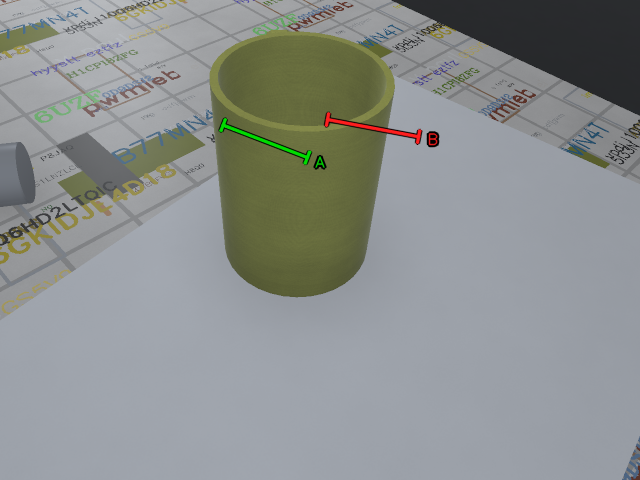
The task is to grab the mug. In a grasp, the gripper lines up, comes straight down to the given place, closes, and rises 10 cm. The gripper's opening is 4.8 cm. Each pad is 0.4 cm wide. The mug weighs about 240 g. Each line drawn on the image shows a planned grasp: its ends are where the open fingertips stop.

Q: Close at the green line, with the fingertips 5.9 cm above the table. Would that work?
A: Yes
